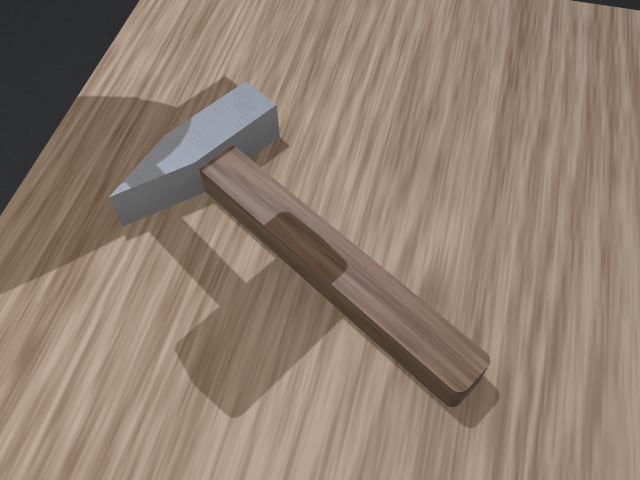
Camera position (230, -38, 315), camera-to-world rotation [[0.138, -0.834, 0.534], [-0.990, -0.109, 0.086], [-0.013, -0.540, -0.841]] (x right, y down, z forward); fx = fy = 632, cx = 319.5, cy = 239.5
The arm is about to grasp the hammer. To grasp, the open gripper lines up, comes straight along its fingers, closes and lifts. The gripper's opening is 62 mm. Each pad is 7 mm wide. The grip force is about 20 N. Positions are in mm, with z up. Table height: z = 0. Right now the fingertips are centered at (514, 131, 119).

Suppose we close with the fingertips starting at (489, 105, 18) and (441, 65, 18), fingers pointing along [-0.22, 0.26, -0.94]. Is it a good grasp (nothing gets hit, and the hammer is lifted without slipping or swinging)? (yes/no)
yes
